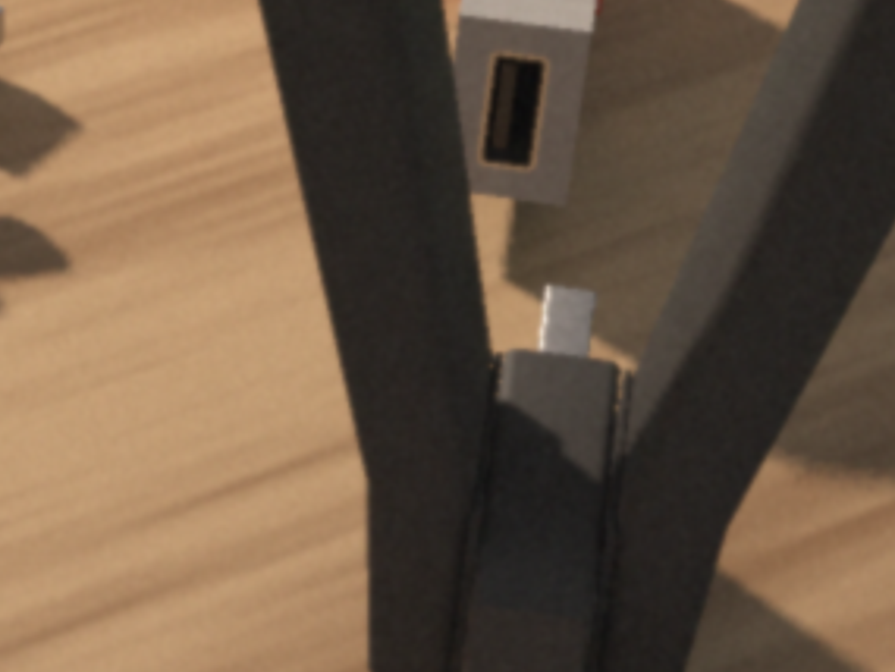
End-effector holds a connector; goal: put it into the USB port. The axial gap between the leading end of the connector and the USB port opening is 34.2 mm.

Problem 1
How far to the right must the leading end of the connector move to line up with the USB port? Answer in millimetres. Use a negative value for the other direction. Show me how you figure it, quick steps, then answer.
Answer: Tip at (564, 341), USB port at (513, 111)
Gap along the axis ≈ 34.2 mm
Pushed straight in, it lands at (589, 135)
Its miss has a component of 79.2 px to the right
Scale that way ≈ 10.39 px/mm
Offset = 79.2 / 10.39 = 7.6 mm
=> -7.6
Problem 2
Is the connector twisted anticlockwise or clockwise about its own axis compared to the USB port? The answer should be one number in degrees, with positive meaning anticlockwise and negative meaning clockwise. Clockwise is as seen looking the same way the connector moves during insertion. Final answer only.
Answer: 1
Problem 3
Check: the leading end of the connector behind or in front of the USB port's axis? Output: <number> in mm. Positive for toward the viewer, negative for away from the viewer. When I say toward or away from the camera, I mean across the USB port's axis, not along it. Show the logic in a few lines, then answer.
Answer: Tip at (564, 341), USB port at (513, 111)
Gap along the axis ≈ 34.2 mm
Pushed straight in, it lands at (589, 135)
Its miss has a component of 13.7 px away from the viewer
Scale that way ≈ 8.72 px/mm
Offset = 13.7 / 8.72 = 1.6 mm
=> -1.6
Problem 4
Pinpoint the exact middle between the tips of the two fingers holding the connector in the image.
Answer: (529, 615)
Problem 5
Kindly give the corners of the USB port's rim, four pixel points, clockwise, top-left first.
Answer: (495, 54), (545, 60), (530, 168), (480, 161)
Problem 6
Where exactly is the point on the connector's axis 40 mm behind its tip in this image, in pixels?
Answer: (530, 618)
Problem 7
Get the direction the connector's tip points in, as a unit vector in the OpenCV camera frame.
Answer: [0.15, -0.62, 0.77]
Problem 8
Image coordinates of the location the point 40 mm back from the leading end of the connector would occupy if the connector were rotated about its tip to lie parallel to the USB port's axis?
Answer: (530, 618)
